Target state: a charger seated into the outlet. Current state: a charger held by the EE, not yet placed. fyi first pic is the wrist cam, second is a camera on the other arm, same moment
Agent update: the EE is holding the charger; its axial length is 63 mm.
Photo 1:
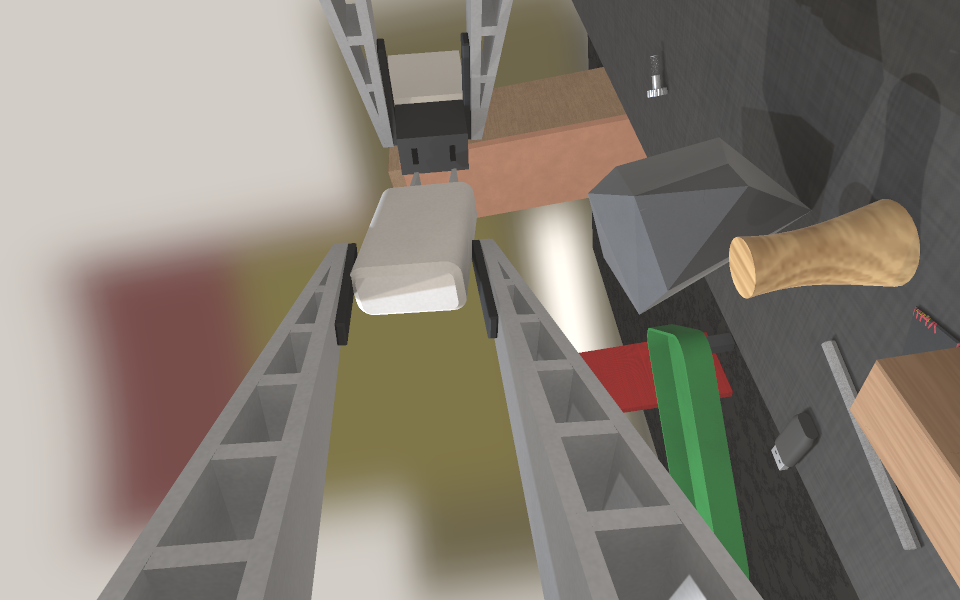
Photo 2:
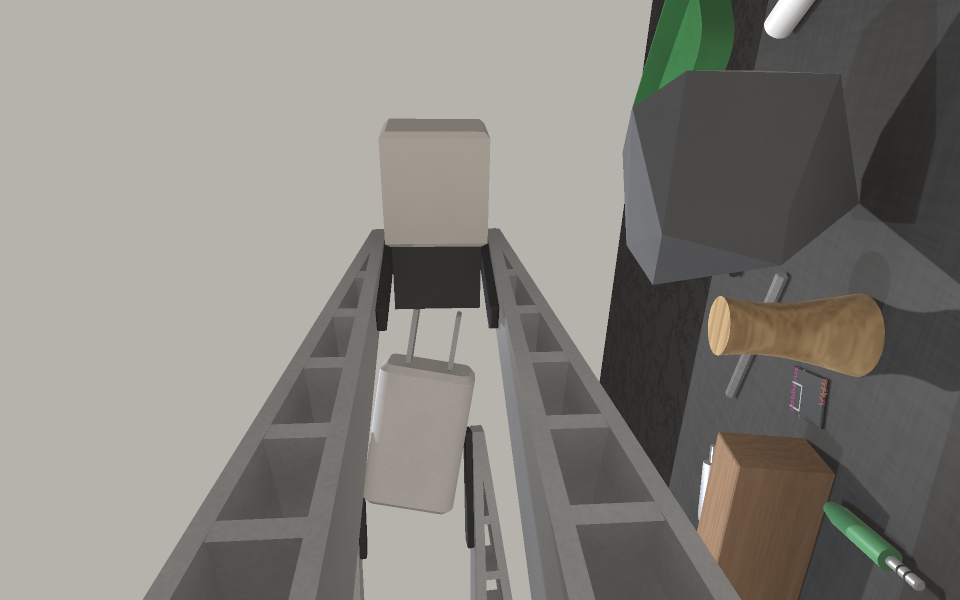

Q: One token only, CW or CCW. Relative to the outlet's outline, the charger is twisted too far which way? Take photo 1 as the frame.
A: CCW
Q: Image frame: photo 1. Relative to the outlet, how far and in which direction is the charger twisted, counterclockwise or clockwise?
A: It's twisted 6° counterclockwise.
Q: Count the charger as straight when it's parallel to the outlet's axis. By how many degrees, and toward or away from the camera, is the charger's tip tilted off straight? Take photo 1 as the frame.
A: 16 degrees, away from the camera.
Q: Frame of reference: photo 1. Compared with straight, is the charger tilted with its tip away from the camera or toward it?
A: It's tilted with its tip away from the camera.
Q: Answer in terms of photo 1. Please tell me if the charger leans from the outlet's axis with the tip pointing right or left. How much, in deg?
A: Right, 10°
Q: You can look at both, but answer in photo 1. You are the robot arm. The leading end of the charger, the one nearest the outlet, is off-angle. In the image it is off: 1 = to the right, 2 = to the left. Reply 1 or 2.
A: 1
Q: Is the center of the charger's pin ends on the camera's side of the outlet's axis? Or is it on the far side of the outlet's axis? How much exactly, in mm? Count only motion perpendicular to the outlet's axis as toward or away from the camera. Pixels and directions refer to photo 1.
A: Far side, 4.2 mm
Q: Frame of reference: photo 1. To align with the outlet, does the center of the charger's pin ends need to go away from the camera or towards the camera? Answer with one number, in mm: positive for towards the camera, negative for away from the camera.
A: 4.2
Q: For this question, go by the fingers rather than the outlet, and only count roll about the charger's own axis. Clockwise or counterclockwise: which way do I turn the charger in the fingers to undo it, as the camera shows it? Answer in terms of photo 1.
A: clockwise
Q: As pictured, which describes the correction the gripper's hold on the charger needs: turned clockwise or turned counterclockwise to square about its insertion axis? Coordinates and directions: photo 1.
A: It needs to be turned clockwise.
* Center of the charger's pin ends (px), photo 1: (436,178)
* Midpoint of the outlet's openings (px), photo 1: (434,154)
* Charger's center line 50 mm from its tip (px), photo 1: (414,264)
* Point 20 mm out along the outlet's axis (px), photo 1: (438,196)
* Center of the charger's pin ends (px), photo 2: (438,309)
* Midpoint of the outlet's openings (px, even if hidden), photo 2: (437,295)
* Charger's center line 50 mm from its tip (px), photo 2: (414,462)
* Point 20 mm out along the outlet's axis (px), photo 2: (438,354)
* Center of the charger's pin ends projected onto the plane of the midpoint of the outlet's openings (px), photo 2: (438,288)
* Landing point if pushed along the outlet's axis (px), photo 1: (435,164)
